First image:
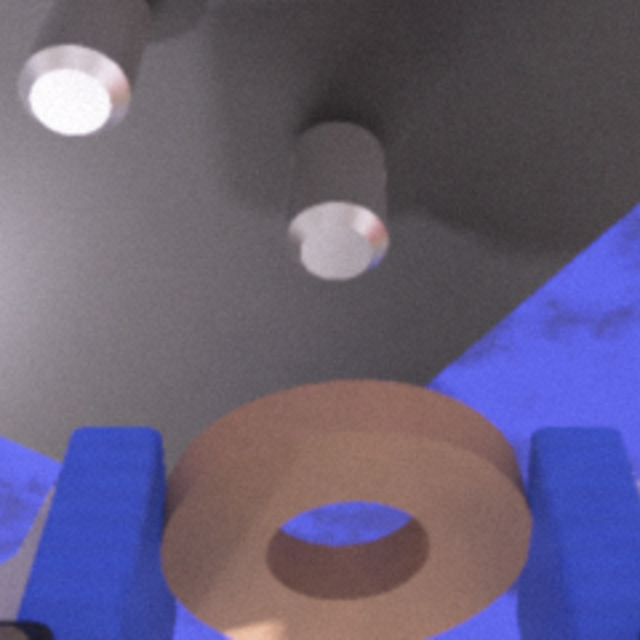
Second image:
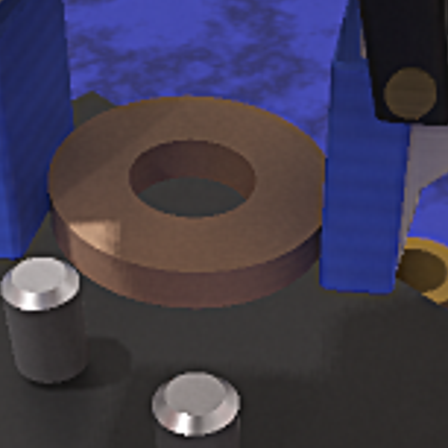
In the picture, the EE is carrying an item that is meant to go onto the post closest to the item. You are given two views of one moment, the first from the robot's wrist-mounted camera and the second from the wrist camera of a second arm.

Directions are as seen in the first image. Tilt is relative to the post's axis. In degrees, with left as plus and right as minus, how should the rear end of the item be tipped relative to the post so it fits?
+4°
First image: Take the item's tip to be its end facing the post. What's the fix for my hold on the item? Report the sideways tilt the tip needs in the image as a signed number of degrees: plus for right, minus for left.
4°
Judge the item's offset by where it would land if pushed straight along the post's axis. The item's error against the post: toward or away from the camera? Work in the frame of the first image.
Away
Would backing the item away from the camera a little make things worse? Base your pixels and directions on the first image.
Yes
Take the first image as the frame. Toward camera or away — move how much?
0.9 mm toward the camera.
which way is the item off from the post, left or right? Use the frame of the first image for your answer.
right
